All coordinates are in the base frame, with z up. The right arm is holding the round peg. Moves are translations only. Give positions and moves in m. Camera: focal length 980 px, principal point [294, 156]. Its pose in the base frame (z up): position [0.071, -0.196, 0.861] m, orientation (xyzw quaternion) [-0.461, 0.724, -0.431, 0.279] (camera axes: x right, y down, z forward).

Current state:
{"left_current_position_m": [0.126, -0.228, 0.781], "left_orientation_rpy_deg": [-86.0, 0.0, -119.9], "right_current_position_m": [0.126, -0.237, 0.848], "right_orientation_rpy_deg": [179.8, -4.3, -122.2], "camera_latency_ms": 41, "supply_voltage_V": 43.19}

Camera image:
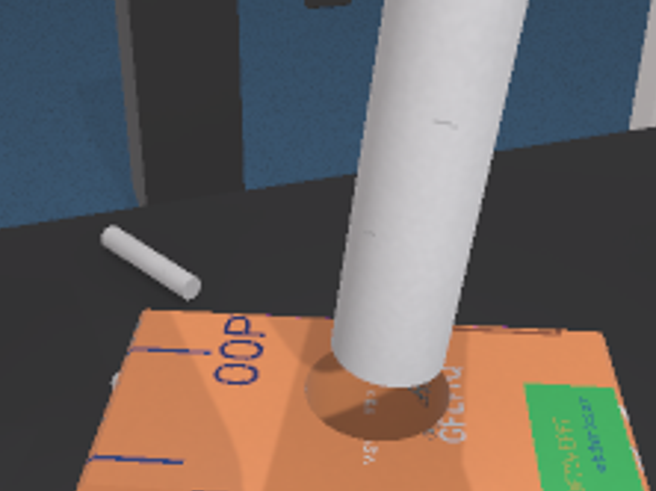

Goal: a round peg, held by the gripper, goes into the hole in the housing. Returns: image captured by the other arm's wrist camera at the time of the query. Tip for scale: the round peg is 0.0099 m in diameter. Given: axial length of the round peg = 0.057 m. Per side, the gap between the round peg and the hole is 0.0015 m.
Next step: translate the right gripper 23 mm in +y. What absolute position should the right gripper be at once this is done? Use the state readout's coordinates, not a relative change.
[0.126, -0.214, 0.848]
